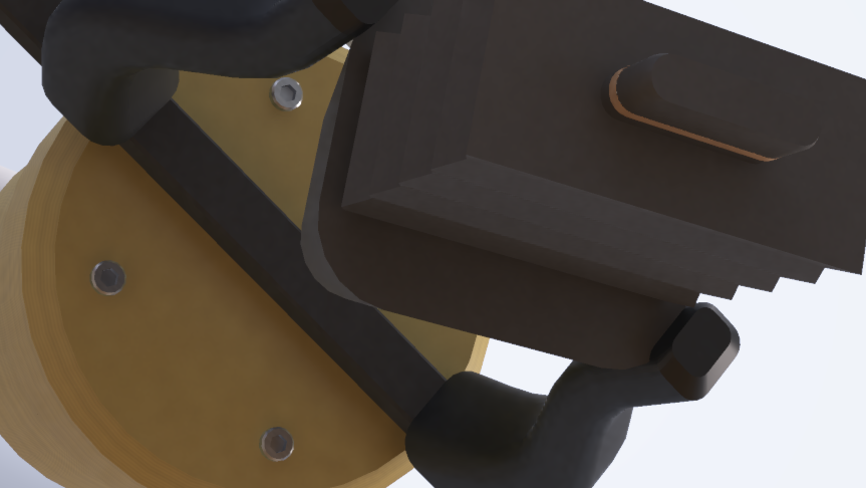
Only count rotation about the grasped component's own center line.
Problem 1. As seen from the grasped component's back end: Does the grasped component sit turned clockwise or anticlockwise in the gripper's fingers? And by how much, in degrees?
clockwise, 31°
